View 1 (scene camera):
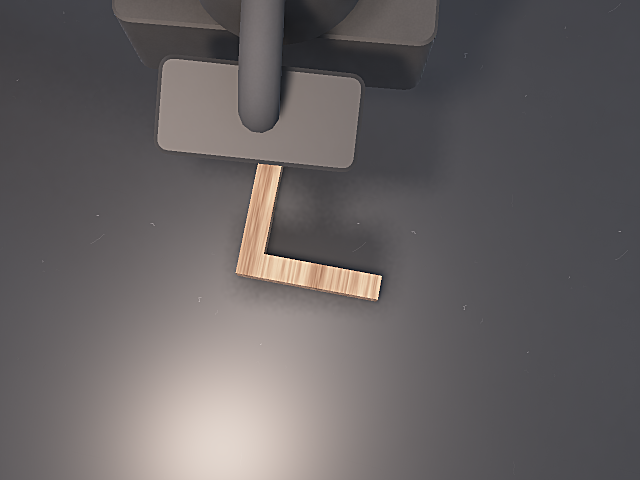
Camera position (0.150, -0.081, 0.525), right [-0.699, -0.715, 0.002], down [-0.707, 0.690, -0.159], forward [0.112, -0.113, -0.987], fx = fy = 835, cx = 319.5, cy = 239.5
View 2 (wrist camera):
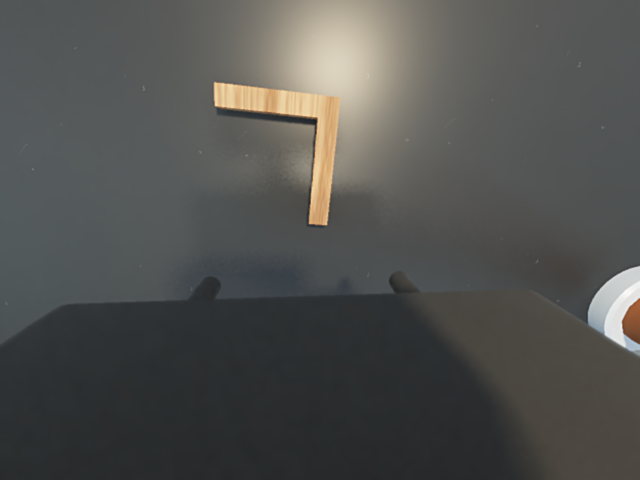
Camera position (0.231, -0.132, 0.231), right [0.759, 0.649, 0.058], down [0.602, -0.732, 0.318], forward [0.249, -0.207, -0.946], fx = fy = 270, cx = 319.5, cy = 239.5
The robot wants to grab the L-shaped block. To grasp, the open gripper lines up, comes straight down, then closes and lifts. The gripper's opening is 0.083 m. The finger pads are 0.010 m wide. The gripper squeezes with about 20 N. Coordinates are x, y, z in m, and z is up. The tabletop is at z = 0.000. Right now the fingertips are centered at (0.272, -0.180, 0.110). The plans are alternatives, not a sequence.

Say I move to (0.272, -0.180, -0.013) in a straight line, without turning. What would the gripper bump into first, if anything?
The table

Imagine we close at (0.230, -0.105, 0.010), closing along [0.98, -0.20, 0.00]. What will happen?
It slips out as the fingers close.

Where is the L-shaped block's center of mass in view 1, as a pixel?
(288, 235)

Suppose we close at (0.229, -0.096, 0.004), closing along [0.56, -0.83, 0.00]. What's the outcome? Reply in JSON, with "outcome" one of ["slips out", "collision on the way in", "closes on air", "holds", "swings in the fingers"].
{"outcome": "collision on the way in"}

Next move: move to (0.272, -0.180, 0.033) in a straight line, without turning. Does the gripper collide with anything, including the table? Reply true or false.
false

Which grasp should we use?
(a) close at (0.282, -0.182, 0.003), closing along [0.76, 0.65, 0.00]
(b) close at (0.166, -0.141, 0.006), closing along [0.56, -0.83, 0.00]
(b)
